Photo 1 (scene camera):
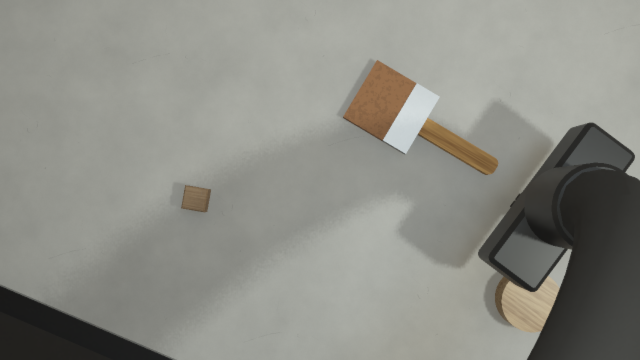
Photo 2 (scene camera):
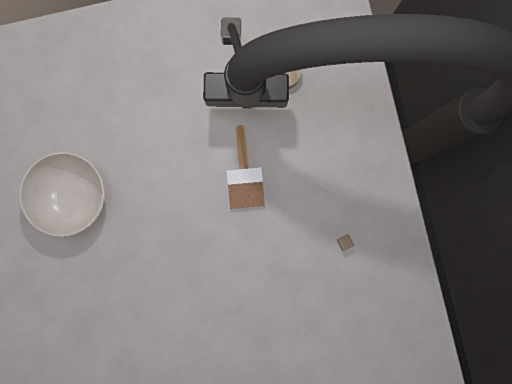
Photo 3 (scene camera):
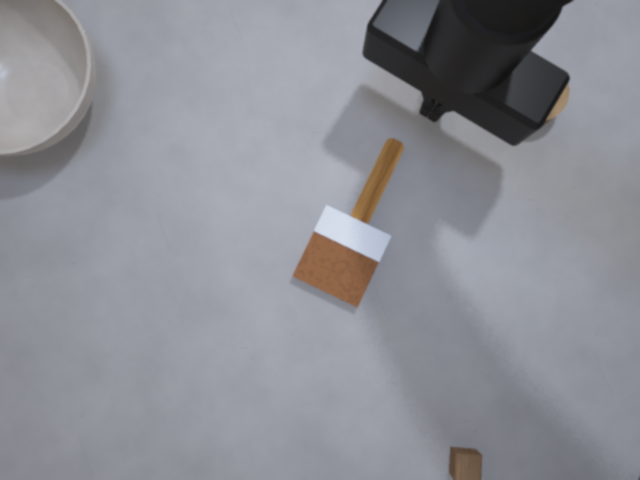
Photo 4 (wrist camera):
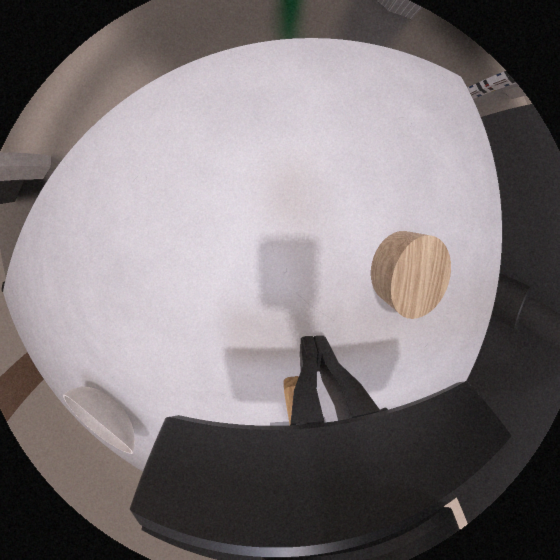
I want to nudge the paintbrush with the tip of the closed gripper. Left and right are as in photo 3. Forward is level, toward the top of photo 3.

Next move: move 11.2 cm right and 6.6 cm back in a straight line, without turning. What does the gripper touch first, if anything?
Nothing
